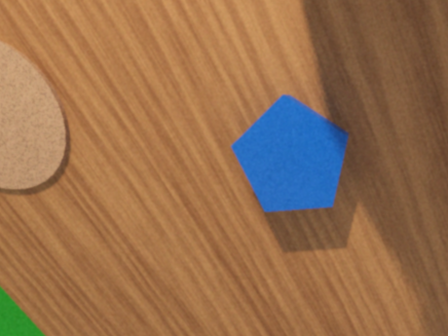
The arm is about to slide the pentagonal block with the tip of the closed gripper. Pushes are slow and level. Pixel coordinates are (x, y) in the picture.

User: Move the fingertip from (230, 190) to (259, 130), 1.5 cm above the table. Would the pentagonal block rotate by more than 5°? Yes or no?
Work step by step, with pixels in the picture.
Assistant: In the picture, it goes mostly up.
The center of mass is at (295, 158).
The push's line passes left of the center of mass.
Pushing up, left of the center of mass, turns it clockwise.
Answer: Yes
